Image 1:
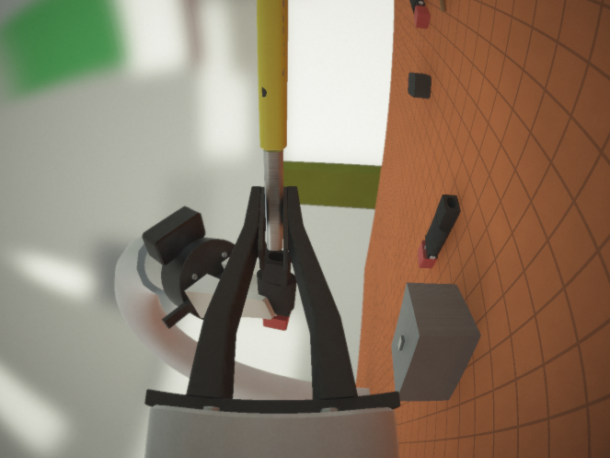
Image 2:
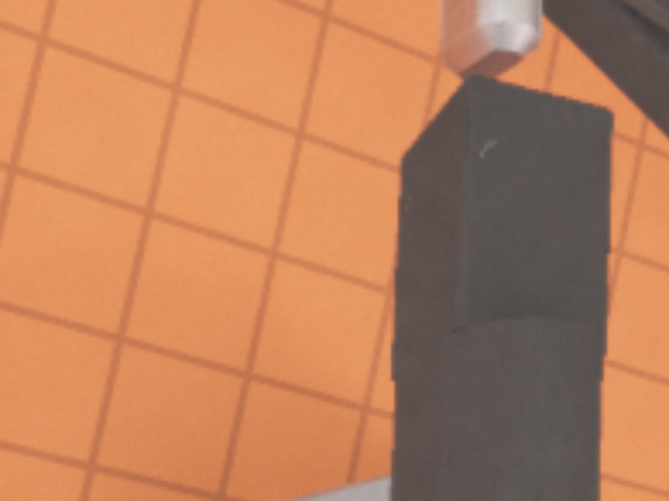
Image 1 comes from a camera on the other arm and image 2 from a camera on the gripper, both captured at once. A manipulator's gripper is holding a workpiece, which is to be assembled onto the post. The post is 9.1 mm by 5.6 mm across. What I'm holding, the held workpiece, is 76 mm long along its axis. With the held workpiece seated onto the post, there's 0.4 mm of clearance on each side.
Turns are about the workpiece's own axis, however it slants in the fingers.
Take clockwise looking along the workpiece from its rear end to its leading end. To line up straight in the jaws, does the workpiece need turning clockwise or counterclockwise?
Counterclockwise
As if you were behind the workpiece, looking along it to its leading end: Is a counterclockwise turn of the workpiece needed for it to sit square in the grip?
Yes
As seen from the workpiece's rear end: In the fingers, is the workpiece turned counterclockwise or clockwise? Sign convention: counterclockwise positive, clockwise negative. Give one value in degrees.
-26
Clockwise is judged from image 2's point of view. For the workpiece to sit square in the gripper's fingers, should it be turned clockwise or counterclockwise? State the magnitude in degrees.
Counterclockwise, 26 degrees
